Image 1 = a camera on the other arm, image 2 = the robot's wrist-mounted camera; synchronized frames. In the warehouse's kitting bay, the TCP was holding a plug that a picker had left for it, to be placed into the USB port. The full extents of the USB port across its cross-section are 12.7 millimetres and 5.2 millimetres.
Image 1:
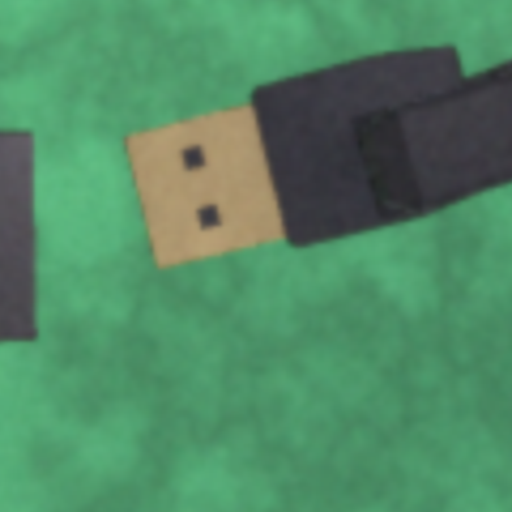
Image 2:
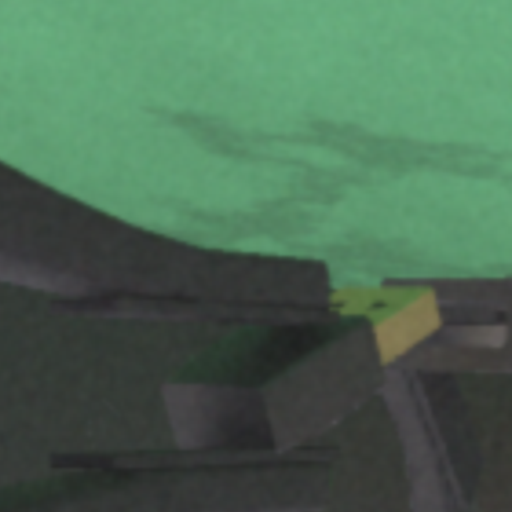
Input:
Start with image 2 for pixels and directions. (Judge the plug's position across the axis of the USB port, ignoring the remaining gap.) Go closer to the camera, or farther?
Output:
Closer.
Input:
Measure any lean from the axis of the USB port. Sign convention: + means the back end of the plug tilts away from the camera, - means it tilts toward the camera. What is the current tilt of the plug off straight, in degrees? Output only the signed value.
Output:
+11
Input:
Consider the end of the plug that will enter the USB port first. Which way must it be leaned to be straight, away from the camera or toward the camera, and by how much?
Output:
Away from the camera, 11°
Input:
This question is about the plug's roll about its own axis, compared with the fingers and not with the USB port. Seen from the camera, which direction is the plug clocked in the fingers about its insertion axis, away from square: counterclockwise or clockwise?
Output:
clockwise
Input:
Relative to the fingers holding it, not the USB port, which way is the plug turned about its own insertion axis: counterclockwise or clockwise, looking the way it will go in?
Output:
Clockwise
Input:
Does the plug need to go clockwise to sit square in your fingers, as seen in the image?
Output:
No
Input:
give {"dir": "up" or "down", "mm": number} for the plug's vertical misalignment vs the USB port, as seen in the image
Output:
{"dir": "up", "mm": 1.1}
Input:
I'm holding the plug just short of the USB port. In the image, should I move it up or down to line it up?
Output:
down
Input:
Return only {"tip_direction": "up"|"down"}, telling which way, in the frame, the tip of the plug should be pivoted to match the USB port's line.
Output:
{"tip_direction": "down"}
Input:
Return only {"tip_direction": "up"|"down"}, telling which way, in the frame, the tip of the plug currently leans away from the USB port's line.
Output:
{"tip_direction": "up"}
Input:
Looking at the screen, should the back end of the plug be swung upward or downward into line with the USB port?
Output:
upward
